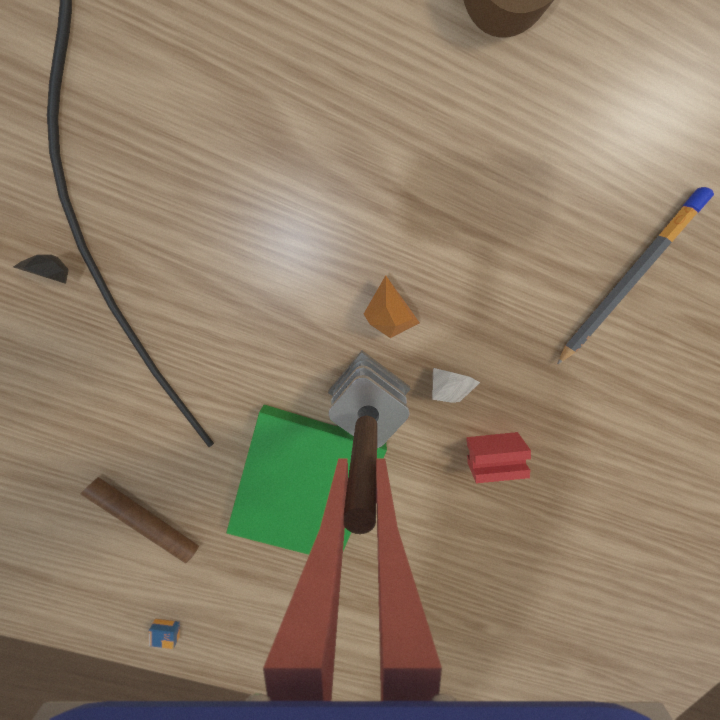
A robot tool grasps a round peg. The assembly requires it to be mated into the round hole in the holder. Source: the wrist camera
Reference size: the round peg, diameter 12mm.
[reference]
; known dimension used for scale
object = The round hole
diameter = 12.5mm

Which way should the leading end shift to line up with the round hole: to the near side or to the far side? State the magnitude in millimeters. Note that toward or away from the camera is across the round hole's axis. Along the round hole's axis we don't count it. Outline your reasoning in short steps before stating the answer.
Leading end at [366, 425], round hole at [368, 415]
Gap along the axis ≈ 11.2 mm
Pushed straight in, it lands at [366, 415]
Its miss has a component of 0.3 px to the near side
Scale that way ≈ 1.57 px/mm
Offset = 0.3 / 1.57 = 0.2 mm
Answer: far side, 0.2 mm

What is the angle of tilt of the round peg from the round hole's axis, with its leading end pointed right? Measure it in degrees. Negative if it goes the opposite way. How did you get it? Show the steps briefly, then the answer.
Leading end at [366, 425]
50 mm back along its center line: [361, 490]
If it were straight, that would be at [365, 491]
The difference has a component of 3.6 px left
At about 2.5 px/mm, that's 3.6 / 2.5 = 1.4 mm
Its back end leans asin(1.4 / 50) = 2° that way, so its leading end points right
Answer: 2

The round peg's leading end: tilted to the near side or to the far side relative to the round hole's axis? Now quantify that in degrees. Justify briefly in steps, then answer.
Leading end at [366, 425]
50 mm back along its center line: [361, 490]
If it were straight, that would be at [365, 491]
The difference has a component of 0.2 px to the near side
At about 2.03 px/mm, that's 0.2 / 2.03 = 0.1 mm
Its back end leans asin(0.1 / 50) = 0° that way
Answer: 0°

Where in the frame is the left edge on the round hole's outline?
[357, 415]

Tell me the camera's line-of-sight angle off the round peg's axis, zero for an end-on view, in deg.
31°

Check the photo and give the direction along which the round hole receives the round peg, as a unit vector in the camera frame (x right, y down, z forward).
[0.00, -0.34, 0.94]

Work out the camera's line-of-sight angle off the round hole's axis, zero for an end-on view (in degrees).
29°

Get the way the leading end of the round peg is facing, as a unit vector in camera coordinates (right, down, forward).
[0.03, -0.34, 0.94]
